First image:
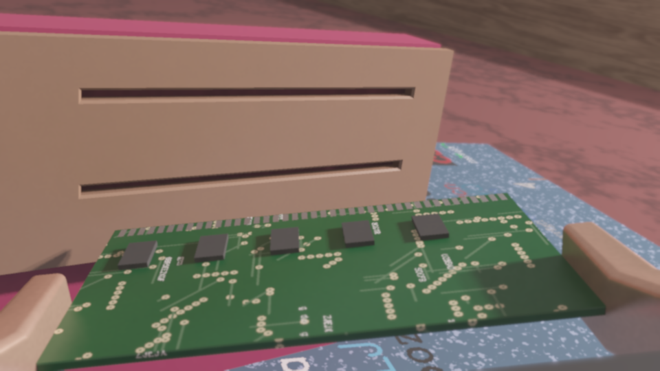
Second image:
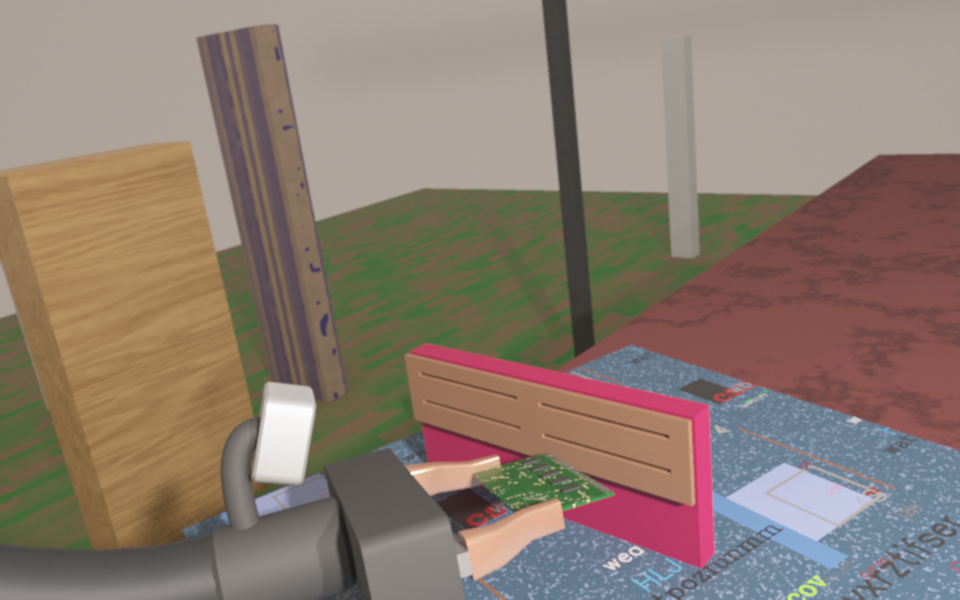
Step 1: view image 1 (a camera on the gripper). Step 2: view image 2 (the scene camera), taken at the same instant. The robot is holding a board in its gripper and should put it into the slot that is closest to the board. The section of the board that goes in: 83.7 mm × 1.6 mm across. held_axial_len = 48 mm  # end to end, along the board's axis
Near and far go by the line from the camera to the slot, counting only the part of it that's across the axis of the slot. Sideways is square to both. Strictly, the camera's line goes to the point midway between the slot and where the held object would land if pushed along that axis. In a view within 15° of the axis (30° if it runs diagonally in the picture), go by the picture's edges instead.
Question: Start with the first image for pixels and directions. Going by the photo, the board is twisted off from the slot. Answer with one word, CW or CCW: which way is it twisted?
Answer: CCW
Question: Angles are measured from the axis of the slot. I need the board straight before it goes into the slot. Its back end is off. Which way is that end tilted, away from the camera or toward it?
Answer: Toward the camera.
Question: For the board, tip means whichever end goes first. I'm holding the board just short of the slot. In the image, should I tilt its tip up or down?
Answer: Down
